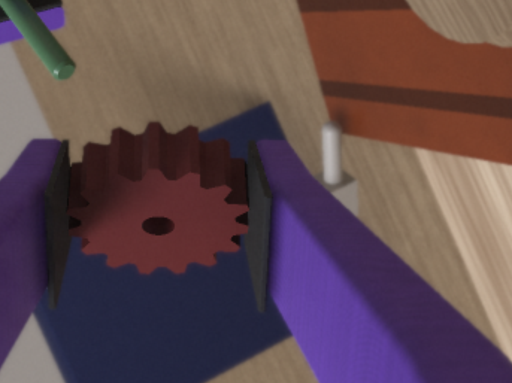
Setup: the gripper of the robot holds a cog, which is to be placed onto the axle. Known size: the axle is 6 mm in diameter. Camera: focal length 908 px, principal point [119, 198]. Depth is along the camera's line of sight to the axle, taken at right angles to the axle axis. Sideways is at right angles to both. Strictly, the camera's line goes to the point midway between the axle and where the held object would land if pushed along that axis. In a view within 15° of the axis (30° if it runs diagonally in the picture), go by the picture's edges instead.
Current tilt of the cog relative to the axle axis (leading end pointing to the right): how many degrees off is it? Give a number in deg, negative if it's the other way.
29

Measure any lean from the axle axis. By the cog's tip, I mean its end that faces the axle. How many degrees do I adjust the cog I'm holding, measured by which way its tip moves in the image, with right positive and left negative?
-29°
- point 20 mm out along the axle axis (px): [108, 128]
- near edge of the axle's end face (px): [62, 67]
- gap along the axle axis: 38 mm
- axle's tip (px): [66, 72]
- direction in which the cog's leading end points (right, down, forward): [0.03, -0.81, 0.59]
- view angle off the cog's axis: 53°

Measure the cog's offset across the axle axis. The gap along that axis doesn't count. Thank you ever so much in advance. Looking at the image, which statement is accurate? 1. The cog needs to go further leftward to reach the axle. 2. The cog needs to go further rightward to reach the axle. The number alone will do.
1

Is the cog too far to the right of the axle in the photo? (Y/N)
Y
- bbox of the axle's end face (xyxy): [57, 65, 74, 79]
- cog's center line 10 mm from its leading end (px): [158, 218]
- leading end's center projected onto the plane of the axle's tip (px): [73, 68]
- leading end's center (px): [158, 180]
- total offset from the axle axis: 2 mm
